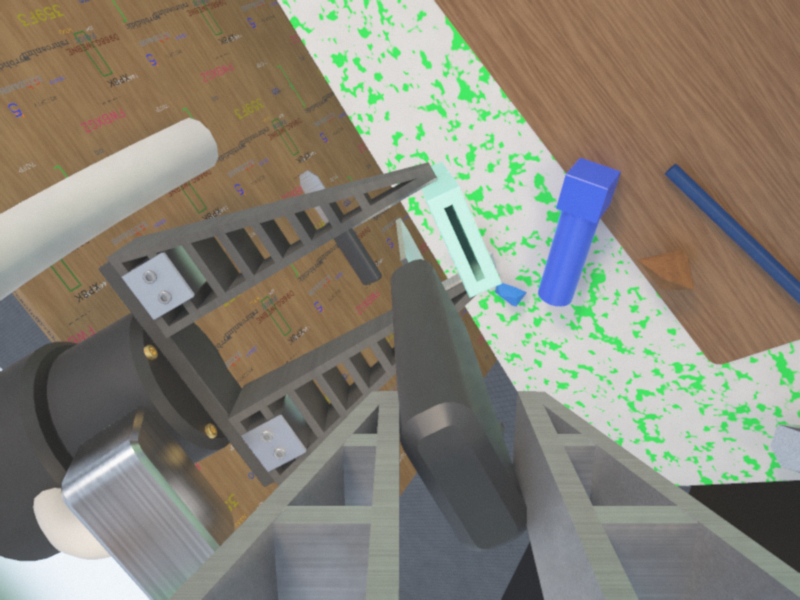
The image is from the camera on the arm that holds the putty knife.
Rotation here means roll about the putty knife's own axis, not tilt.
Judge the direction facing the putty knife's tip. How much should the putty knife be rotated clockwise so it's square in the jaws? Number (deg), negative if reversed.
-28
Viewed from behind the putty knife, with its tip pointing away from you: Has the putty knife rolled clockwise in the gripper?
no
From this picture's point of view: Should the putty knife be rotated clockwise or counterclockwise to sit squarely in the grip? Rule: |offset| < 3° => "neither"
clockwise
